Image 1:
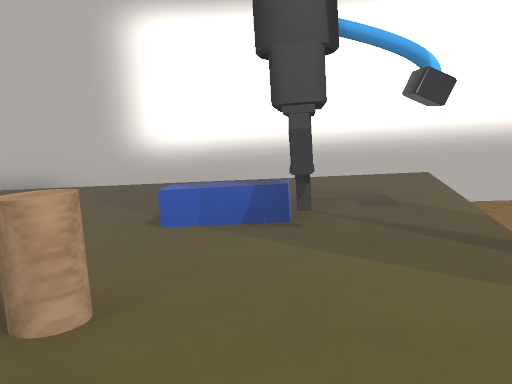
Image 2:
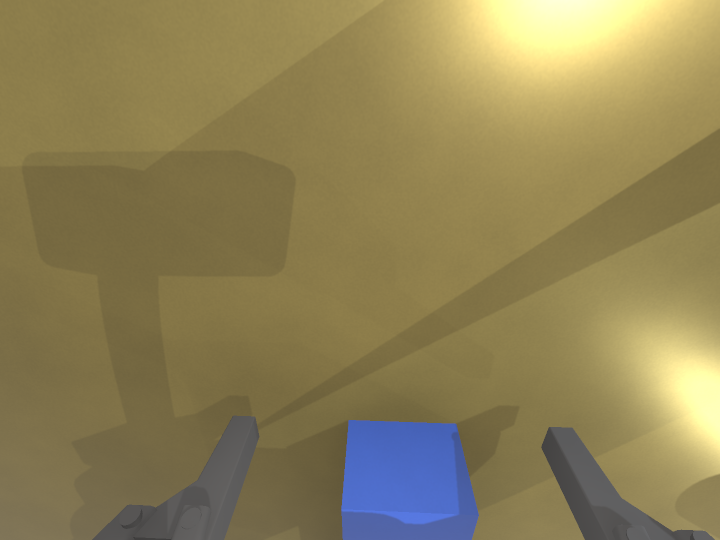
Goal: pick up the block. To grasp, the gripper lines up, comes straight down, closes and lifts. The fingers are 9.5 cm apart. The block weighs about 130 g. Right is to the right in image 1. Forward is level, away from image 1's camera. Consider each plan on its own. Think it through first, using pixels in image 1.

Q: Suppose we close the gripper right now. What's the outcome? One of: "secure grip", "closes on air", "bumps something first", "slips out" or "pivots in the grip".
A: Open fingertips: (304, 209) and (305, 192)
Their height above the table: 1.4 cm
Way in: clear.
Between the pads: nothing. They close 0.7 cm to the side of it.
Answer: closes on air

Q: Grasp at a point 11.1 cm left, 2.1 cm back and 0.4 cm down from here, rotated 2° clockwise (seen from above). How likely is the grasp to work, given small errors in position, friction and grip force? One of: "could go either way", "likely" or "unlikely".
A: Open fingertips: (151, 229) and (189, 207)
Their height above the table: 1.0 cm
Way in: a finger hits the block at (194, 183).
Answer: unlikely

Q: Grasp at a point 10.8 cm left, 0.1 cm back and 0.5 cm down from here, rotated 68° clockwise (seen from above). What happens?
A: Open fingertips: (123, 220) and (234, 208)
Their height above the table: 0.9 cm
Way in: a finger hits the block at (241, 182).
Answer: A finger hits the block on the way in.
